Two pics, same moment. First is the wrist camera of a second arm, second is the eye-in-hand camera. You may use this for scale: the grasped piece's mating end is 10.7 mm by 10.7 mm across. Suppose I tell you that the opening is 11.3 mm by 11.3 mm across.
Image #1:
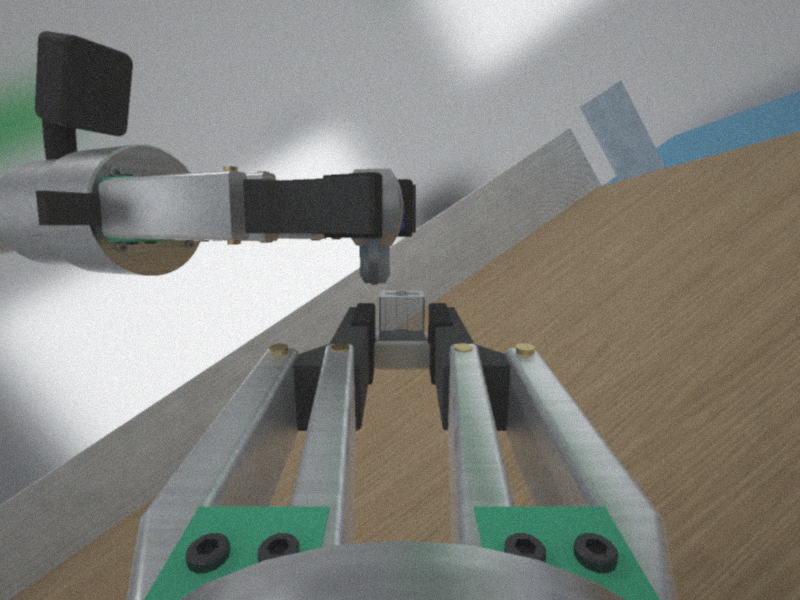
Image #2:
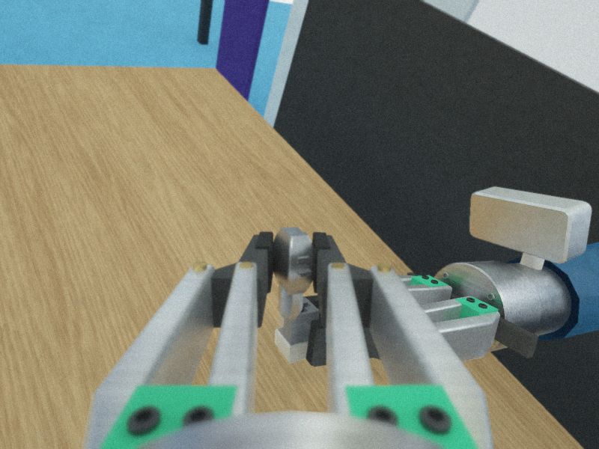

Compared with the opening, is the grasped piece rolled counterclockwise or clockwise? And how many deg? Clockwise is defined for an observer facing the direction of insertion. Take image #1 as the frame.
clockwise, 1.7°
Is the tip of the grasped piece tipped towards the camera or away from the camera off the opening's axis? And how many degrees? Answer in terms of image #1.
away, 2.1°
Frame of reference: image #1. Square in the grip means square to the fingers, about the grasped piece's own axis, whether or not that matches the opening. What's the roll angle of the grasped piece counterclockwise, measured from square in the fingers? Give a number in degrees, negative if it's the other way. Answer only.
23.9
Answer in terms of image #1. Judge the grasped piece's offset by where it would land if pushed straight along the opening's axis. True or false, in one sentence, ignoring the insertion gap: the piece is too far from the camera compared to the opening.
True, it is too far from the camera.
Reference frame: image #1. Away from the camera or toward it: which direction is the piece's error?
Away from the camera.
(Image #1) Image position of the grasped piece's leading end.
[375, 283]
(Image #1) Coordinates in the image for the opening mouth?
[401, 293]
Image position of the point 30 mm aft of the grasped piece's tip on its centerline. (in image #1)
[373, 197]
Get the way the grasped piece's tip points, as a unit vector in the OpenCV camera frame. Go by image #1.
[0.01, 0.98, 0.17]
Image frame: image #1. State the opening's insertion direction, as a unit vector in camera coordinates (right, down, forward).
[0.00, 0.99, 0.14]
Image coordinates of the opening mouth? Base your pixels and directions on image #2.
[298, 306]
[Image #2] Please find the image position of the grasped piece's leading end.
[289, 315]
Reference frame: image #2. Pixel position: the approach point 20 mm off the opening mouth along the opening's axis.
[299, 268]
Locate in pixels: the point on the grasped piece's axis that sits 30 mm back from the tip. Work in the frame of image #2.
[292, 252]
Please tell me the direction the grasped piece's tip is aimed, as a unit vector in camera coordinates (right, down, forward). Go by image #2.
[-0.05, 0.97, 0.24]
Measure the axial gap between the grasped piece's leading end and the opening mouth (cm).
0.2 cm
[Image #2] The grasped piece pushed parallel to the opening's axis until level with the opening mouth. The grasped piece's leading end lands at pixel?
[289, 320]
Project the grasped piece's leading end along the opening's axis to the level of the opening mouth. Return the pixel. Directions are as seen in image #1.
[375, 289]
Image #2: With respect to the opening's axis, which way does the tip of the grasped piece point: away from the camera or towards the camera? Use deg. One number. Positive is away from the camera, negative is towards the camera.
-0.6
